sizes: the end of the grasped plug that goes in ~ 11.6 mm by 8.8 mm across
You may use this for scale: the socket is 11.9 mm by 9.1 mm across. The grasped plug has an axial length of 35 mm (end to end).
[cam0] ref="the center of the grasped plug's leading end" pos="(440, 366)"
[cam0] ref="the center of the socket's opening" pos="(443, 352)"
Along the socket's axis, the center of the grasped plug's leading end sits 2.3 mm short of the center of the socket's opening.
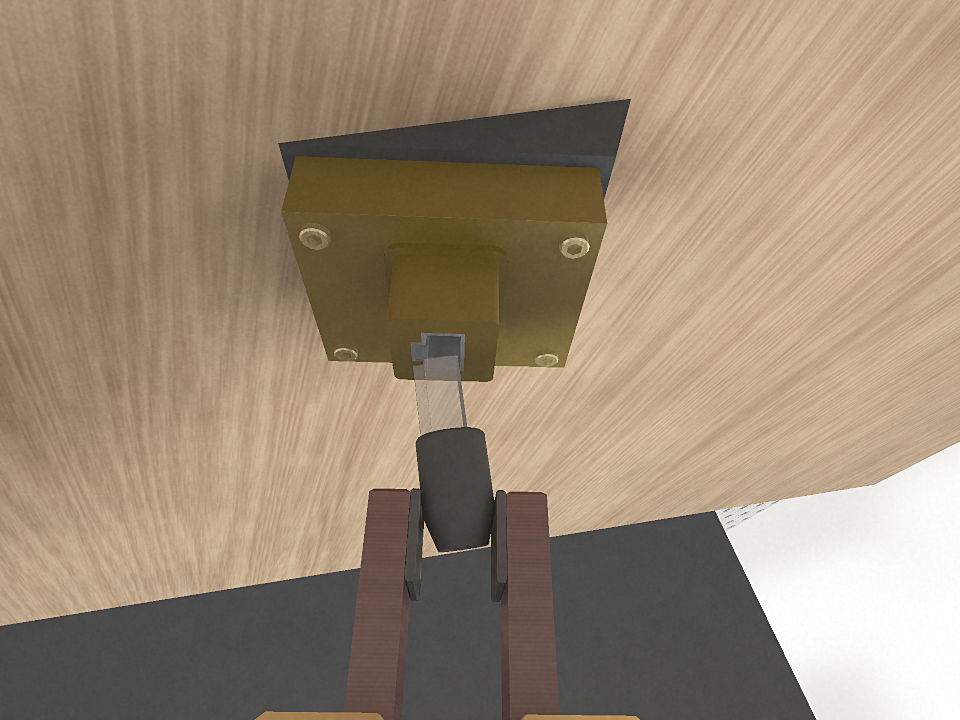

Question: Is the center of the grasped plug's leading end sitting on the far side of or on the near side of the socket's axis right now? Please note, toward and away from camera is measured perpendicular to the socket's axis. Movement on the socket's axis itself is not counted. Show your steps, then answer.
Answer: Tip at (440, 366), socket at (443, 352)
Gap along the axis ≈ 2.3 mm
Pushed straight in, it lands at (441, 356)
Its miss has a component of 4.0 px to the far side
Scale that way ≈ 2.72 px/mm
Offset = 4.0 / 2.72 = 1.5 mm
So: far side
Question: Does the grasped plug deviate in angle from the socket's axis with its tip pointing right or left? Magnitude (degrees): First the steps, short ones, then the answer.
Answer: Tip at (440, 366)
30 mm back along its center line: (459, 518)
If it were straight, that would be at (433, 511)
The difference has a component of 27.3 px right
At about 5.58 px/mm, that's 27.3 / 5.58 = 4.9 mm
Its back end leans asin(4.9 / 30) = 9° that way, so its tip points left
So: 9 degrees left
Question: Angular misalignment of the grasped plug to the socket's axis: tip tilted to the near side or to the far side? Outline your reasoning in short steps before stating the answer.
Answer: If it were straight, the grasped plug would be seen about 58° from end-on
It's seen about 70° from end-on
Its back end leans 70 - 58 = 12° to the far side, so its tip points to the near side
So: near side
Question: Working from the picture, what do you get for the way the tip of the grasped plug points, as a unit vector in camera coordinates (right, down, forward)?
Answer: [-0.14, -0.93, 0.34]
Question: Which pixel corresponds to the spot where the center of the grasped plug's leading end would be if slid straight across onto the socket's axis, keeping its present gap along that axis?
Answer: (442, 362)
